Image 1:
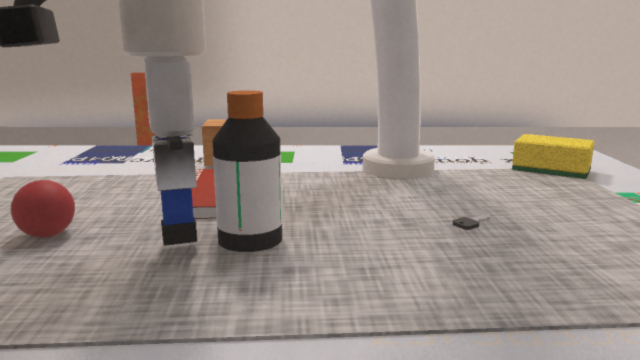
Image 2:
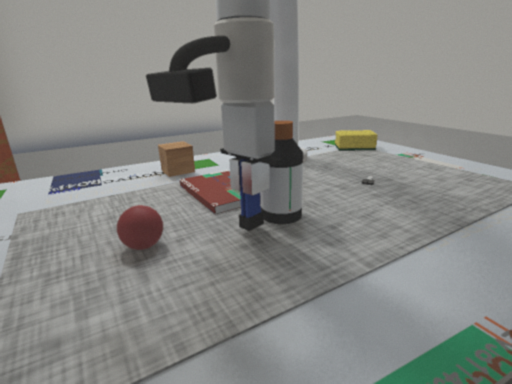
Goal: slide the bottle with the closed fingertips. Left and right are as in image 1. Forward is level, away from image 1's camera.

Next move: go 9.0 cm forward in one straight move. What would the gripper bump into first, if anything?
The notebook
